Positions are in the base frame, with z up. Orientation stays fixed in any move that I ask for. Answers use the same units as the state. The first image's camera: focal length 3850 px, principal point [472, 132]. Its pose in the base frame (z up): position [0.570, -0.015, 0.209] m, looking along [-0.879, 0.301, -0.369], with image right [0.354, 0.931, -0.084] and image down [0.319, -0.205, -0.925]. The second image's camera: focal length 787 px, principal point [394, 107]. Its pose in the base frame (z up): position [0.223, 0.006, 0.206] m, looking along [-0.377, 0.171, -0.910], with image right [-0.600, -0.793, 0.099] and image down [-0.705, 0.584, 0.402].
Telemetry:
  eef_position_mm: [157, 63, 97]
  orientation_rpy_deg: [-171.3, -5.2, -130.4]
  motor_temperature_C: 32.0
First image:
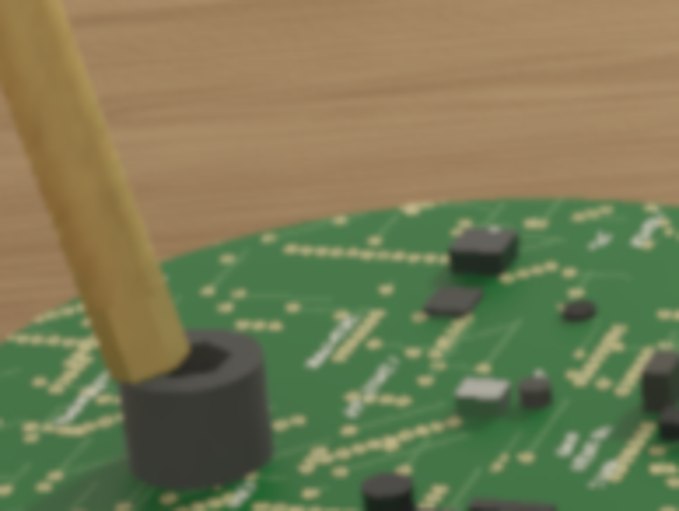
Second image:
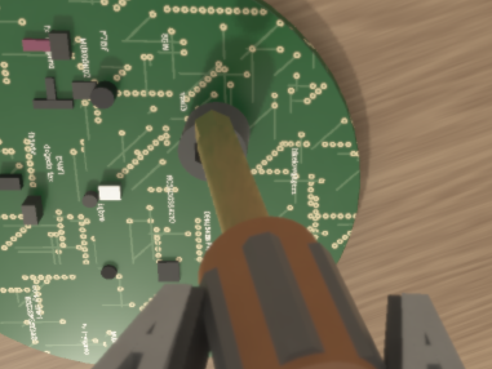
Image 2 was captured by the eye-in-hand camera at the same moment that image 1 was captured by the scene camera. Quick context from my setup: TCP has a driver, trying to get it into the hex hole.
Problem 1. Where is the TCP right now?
[157, 63, 97]
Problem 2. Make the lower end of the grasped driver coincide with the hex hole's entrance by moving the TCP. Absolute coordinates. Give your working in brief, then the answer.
Now at [157, 63, 97]
Move by [-6, 6, -3]
x: 157 - 6 = 151
y: 63 + 6 = 69
z: 97 - 3 = 94
Answer: [151, 69, 94]
